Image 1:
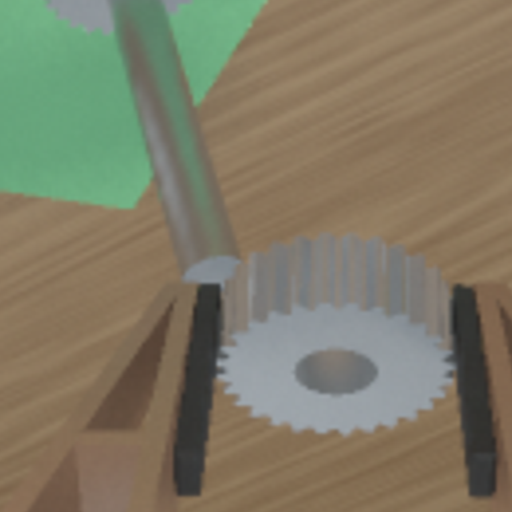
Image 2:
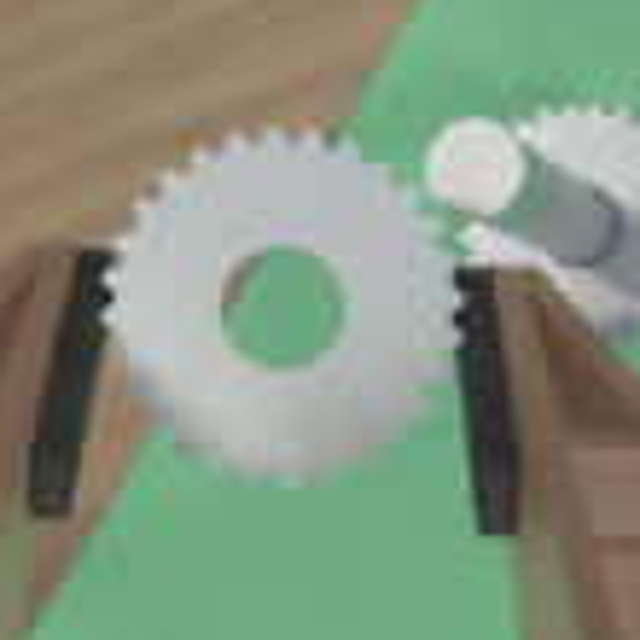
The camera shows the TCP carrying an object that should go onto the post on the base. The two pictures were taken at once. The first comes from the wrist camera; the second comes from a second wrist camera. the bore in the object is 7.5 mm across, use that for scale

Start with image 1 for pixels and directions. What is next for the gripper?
Swing the object's tail end 16° to the right and 3° further from the camera, pivoting on its leading end. Shift the object 1.05 cm to the left and 0.91 cm further from the camera. Then slide it straight on.
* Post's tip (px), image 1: (213, 277)
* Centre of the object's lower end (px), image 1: (336, 304)
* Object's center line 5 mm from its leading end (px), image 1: (335, 348)
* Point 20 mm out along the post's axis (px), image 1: (261, 441)
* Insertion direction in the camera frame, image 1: [-0.25, -0.79, 0.56]
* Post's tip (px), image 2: (474, 167)
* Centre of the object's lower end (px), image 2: (282, 311)
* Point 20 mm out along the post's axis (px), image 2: (408, 131)
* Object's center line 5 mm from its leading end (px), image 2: (282, 309)
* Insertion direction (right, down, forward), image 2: [0.24, 0.11, 0.96]
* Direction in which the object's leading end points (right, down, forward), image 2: [-0.03, 0.09, 1.00]
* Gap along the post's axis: 1.37 cm
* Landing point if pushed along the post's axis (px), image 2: (337, 321)
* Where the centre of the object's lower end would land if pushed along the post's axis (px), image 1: (298, 192)
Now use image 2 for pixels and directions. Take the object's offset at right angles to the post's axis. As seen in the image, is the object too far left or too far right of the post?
Too far left
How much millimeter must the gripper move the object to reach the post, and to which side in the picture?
9.5 mm to the right
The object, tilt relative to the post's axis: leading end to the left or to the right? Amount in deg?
Left, 16°
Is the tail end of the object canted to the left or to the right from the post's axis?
Right
